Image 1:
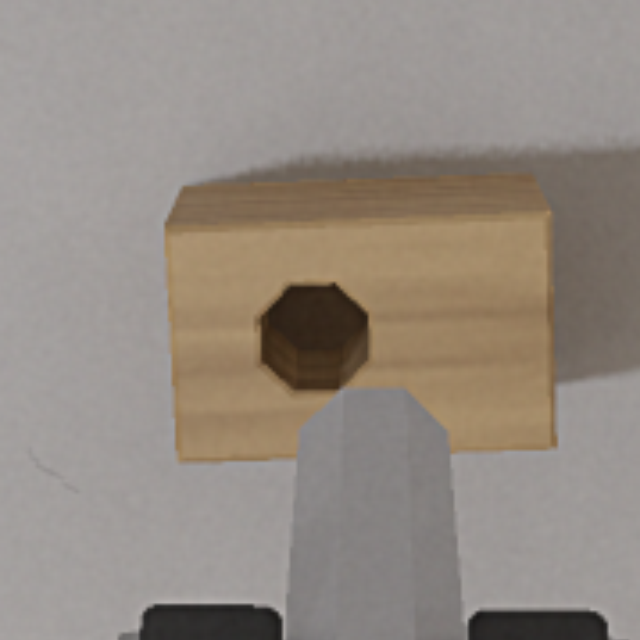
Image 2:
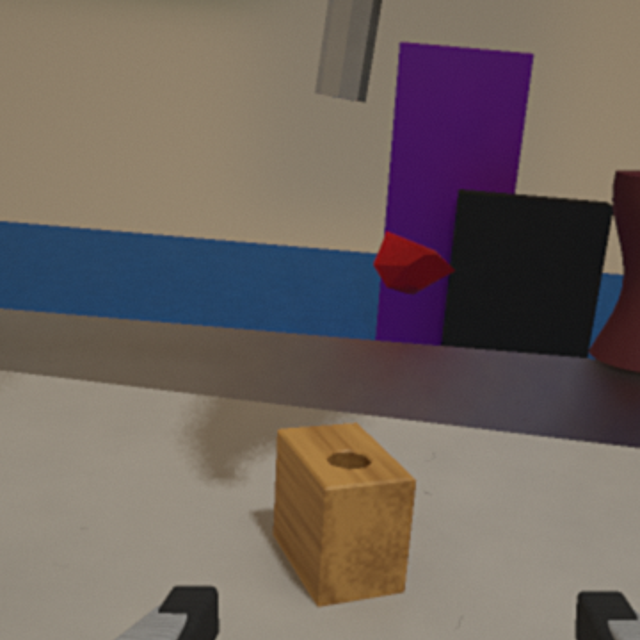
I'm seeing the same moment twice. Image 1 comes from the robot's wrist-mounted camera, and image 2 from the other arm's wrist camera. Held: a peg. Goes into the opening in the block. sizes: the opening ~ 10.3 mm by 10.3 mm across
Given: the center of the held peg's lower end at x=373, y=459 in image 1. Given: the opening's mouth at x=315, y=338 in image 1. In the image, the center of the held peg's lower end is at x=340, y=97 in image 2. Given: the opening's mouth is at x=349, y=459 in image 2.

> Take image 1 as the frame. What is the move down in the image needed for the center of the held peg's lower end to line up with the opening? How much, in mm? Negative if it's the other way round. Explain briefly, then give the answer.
Leading end at x=373, y=459, opening at x=315, y=338
Gap along the axis ≈ 81.2 mm
Pushed straight in, it lands at x=368, y=275
Its miss has a component of 63.4 px up in the image
Scale that way ≈ 10.51 px/mm
Offset = 63.4 / 10.51 = 6.0 mm
Final answer: 6.0
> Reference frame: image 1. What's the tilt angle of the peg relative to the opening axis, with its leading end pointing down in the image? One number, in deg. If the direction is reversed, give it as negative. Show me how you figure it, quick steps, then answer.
Leading end at x=373, y=459
30 mm back along its center line: x=373, y=619
If it were straight, that would be at x=376, y=569
The difference has a component of 50.7 px down in the image
At about 16.69 px/mm, that's 50.7 / 16.69 = 3.0 mm
Its back end leans asin(3.0 / 30) = 6° that way, so its leading end points up in the image
Final answer: -6
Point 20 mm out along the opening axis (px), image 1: x=312, y=378
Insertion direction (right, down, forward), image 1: [-0.02, -0.24, 0.97]
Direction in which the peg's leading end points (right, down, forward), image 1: [-0.01, -0.34, 0.94]
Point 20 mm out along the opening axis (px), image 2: x=354, y=380
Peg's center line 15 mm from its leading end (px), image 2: x=352, y=20
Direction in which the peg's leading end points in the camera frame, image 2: [-0.18, 0.93, 0.33]
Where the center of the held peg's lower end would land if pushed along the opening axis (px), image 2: x=319, y=452
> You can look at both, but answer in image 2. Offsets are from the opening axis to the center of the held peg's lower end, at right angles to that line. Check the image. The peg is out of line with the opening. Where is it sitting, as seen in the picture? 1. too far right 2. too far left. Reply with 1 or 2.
2
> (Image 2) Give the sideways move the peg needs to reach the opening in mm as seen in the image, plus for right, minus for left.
+7.4 mm
